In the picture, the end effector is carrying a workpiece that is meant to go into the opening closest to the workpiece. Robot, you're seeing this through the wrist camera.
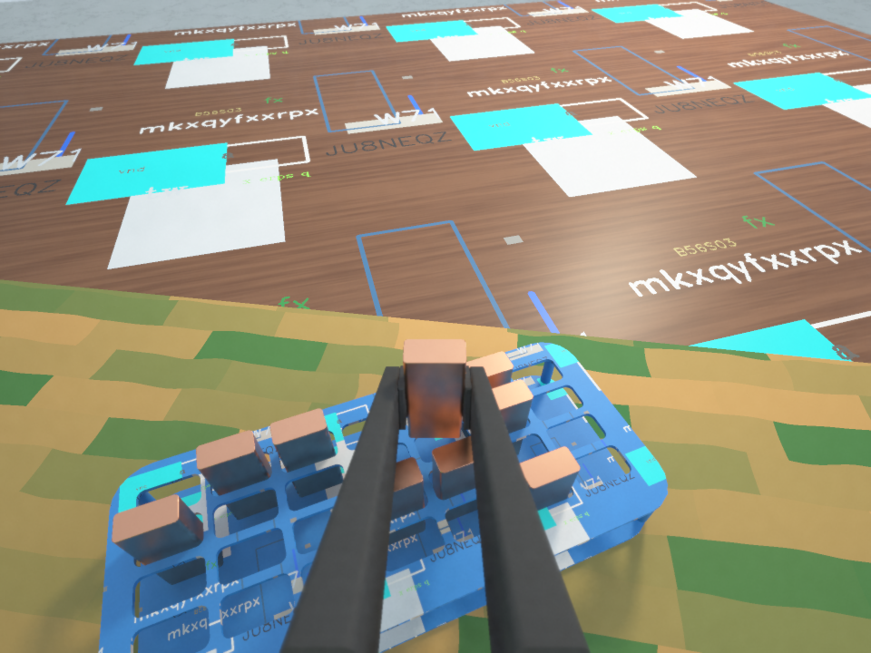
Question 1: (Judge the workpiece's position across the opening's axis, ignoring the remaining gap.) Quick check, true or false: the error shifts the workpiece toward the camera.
True

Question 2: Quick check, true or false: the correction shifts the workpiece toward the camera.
False

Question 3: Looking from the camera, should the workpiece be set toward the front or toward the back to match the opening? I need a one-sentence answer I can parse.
It should be set toward the back.

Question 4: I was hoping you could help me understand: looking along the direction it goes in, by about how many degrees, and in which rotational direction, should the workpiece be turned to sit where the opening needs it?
22° counterclockwise

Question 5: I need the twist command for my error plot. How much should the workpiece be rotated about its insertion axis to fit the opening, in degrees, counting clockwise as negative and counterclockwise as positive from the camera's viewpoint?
22°

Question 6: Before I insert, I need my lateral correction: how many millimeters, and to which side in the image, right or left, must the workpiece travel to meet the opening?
3.5 mm, right
